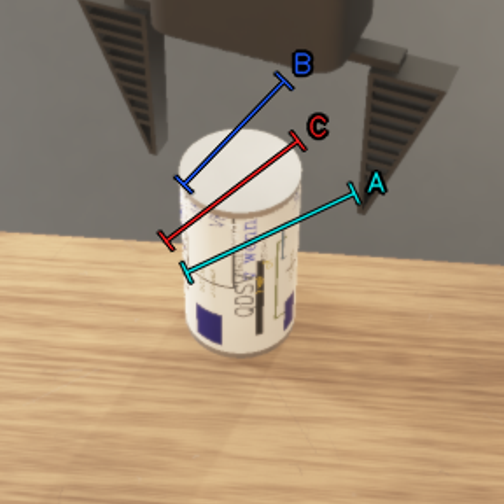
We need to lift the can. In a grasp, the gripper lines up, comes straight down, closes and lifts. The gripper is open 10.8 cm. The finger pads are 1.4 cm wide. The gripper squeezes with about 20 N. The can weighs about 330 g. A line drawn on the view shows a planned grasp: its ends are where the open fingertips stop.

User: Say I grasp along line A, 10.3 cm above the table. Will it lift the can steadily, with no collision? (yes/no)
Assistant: no
